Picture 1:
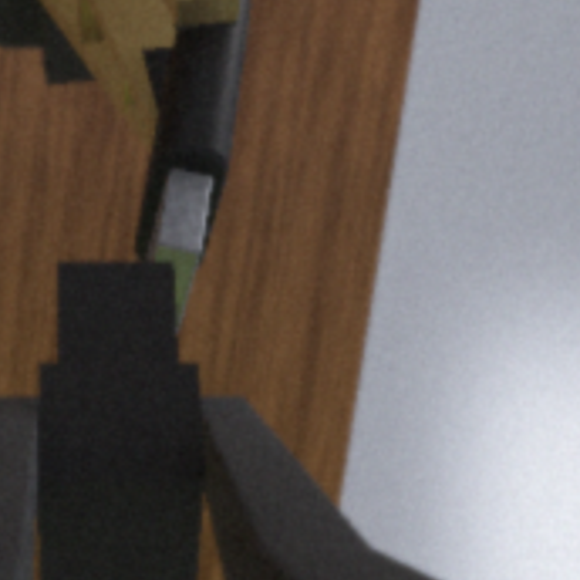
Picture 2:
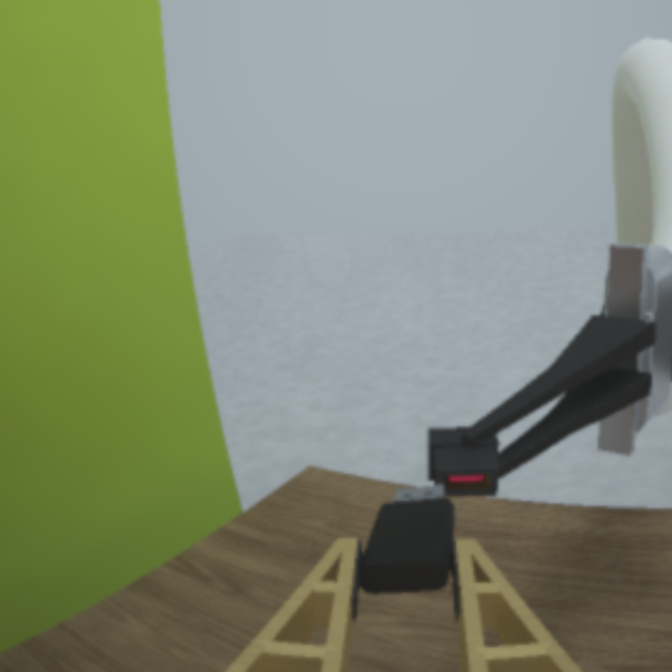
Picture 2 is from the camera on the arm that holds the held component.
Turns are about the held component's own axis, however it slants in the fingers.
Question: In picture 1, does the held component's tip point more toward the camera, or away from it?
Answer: Toward
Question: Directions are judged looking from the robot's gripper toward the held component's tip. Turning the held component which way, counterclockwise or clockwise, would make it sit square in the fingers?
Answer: Clockwise
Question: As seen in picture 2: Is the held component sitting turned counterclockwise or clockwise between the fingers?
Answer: Counterclockwise
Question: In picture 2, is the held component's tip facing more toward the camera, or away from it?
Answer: Away
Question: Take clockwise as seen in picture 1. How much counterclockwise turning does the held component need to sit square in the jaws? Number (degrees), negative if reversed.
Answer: 9
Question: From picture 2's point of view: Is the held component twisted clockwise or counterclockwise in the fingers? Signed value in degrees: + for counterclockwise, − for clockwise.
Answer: 9
